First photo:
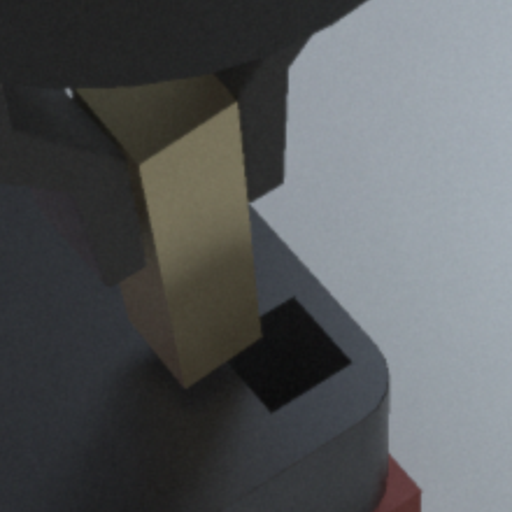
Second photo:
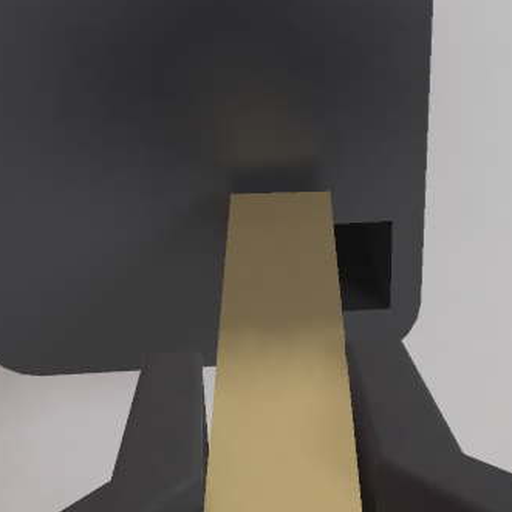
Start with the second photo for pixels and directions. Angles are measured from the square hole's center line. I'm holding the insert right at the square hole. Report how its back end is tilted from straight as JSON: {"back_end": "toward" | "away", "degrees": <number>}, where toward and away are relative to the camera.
{"back_end": "away", "degrees": 6}
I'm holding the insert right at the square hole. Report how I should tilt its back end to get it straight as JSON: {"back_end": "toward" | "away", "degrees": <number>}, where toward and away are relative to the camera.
{"back_end": "toward", "degrees": 6}
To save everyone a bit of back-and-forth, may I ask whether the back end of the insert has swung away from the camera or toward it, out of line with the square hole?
Away
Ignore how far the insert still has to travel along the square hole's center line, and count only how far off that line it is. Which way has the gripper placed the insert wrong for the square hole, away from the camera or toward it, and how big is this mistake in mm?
Toward the camera, 10.9 mm.
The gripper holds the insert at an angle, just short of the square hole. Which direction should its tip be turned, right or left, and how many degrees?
Left, 6 degrees
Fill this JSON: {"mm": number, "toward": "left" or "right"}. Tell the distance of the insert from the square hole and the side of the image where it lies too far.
{"mm": 7.9, "toward": "left"}
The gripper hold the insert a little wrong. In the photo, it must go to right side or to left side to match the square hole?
Right side
